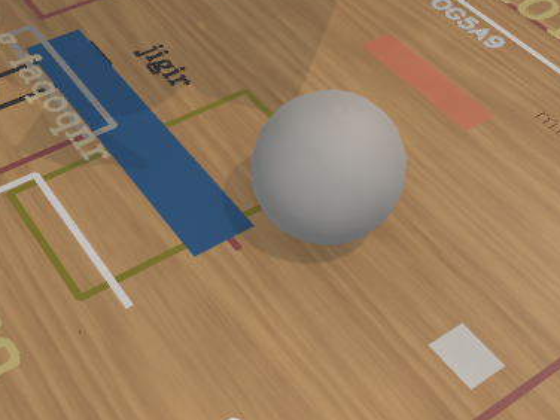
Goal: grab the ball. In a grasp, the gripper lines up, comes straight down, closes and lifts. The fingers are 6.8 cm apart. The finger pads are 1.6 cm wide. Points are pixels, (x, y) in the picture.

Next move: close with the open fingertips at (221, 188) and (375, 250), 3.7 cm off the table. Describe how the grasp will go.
It slips out as the fingers close.
